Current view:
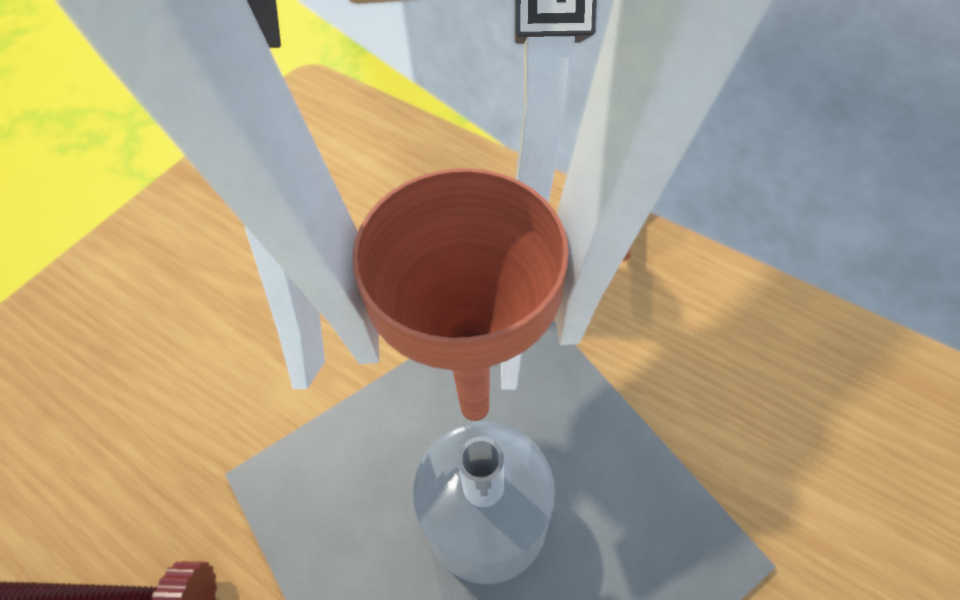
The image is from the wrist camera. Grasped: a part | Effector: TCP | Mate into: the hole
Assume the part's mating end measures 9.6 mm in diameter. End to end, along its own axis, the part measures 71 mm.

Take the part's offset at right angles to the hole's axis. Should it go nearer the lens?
Yes

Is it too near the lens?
No

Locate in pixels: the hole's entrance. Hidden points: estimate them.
(480, 458)

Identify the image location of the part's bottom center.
(474, 407)

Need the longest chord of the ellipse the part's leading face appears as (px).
29

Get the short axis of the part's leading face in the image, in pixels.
27

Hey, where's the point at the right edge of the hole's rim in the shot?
(499, 456)

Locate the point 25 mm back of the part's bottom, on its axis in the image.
(471, 366)

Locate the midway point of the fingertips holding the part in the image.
(466, 316)

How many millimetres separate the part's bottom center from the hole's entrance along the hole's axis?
20.2 mm

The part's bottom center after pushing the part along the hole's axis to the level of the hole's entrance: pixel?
(477, 433)
